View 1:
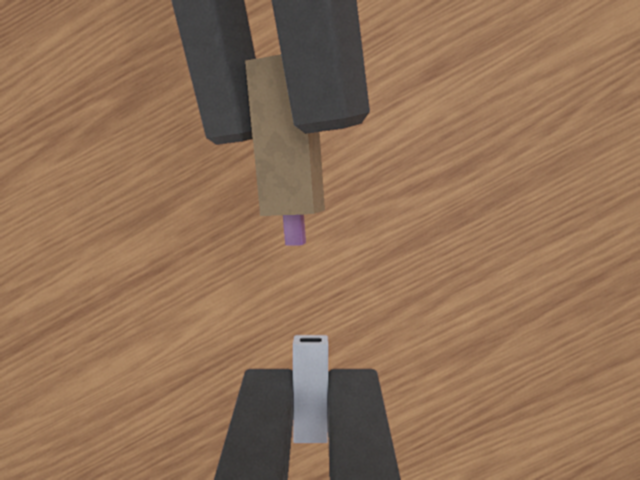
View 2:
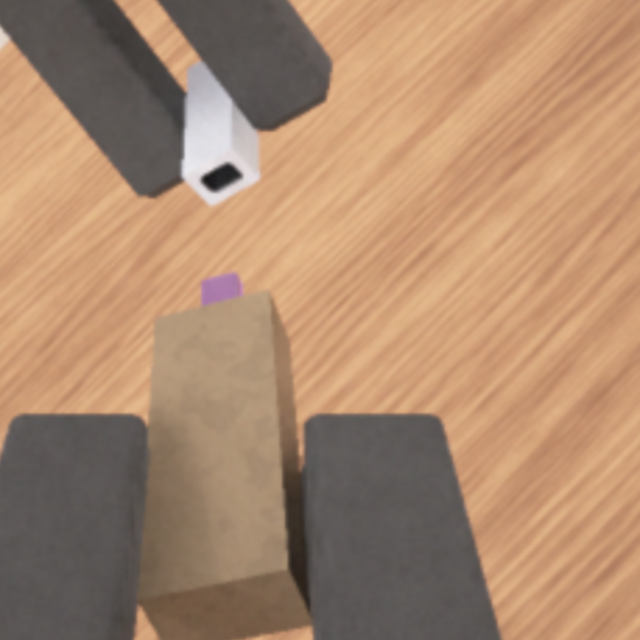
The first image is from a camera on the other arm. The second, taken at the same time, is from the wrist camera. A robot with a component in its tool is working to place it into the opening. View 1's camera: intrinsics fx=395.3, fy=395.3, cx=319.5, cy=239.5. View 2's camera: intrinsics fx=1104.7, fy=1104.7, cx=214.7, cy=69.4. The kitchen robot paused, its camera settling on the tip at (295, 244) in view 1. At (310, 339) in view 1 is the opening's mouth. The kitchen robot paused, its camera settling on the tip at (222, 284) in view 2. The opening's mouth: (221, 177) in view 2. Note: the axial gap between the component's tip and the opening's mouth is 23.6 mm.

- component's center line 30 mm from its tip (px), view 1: (284, 107)
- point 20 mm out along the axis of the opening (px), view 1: (310, 257)
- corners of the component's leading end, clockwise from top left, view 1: (284, 245), (289, 243), (306, 243), (302, 245)
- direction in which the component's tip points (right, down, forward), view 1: [0.07, 0.99, 0.15]
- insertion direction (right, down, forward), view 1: [0.00, 1.00, 0.08]
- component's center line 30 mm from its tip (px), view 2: (225, 513)
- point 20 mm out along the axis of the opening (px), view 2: (220, 292)
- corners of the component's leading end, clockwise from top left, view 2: (199, 280), (237, 270), (244, 288), (207, 298)
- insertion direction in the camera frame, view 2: [0.01, -0.59, 0.81]
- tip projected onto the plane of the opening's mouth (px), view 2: (222, 147)
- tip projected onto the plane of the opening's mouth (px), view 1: (296, 345)
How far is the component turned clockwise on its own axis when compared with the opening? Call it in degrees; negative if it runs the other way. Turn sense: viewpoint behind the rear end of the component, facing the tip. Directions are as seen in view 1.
19
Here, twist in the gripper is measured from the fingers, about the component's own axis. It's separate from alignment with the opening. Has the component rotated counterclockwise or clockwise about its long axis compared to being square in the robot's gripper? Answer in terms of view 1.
counterclockwise
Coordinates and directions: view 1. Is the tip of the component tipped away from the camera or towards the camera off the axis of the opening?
away
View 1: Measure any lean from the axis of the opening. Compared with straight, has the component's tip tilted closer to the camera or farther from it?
Farther from the camera.
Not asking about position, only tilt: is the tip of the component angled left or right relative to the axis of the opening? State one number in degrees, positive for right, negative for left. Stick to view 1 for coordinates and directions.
4
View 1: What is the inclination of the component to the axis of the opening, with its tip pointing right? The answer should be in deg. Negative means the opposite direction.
4
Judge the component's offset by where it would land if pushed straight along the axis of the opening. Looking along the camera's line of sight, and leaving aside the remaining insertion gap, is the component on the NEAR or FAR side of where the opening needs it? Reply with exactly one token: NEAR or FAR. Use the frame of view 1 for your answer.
NEAR
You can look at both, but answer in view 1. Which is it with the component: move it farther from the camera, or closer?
Move it farther from the camera, 4 mm.
